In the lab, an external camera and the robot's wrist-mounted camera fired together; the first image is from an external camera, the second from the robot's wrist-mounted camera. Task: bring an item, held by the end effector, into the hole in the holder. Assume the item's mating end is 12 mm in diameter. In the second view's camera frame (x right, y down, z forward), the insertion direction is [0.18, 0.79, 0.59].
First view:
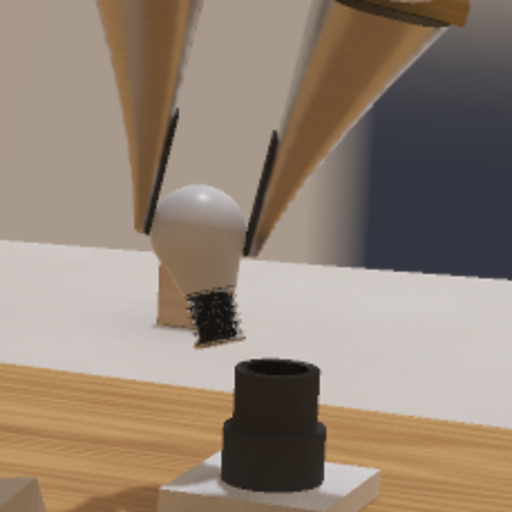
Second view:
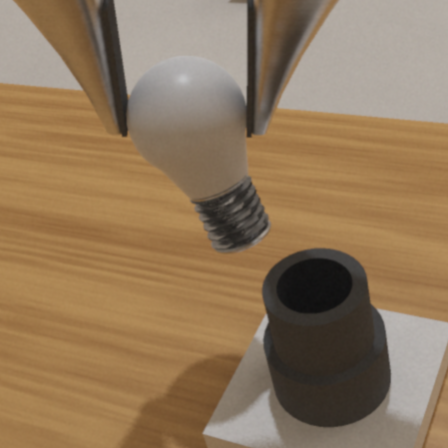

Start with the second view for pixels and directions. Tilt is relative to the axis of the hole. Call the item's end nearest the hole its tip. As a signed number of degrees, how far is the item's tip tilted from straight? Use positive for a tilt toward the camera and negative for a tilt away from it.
+17.7°
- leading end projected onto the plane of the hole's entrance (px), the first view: (219, 353)
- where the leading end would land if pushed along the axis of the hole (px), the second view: (245, 245)
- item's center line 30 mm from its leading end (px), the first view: (194, 211)

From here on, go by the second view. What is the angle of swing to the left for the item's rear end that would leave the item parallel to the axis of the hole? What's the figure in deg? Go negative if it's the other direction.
-10.8

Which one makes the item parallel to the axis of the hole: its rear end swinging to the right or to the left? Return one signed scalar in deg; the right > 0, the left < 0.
10.8
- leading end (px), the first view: (220, 344)
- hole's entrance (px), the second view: (314, 285)
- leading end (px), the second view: (243, 237)
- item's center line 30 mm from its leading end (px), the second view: (176, 92)
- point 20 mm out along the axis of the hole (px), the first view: (282, 278)
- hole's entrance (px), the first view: (278, 368)
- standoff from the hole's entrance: 2 mm
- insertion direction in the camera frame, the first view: [-0.08, 0.98, 0.19]
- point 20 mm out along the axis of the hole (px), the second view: (297, 196)
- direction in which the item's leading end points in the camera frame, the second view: [0.39, 0.87, 0.31]

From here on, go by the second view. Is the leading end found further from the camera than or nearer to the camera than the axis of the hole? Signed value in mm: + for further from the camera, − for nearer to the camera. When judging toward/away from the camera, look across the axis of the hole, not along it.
14

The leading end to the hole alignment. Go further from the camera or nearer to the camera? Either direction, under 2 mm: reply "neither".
nearer
